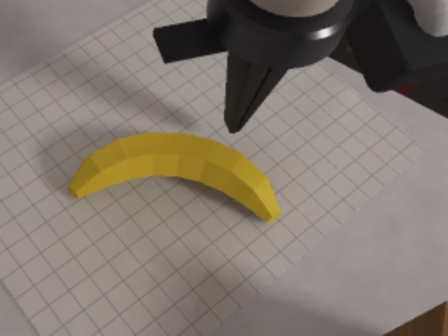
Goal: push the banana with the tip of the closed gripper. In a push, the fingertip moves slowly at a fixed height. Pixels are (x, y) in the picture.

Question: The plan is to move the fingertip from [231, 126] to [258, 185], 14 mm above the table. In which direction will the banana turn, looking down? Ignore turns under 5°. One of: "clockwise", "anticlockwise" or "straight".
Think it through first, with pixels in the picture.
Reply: In the picture, it goes mostly down.
The center of mass is at [176, 165].
The push's line passes right of the center of mass.
Pushing down, right of the center of mass, turns it clockwise.
Answer: clockwise
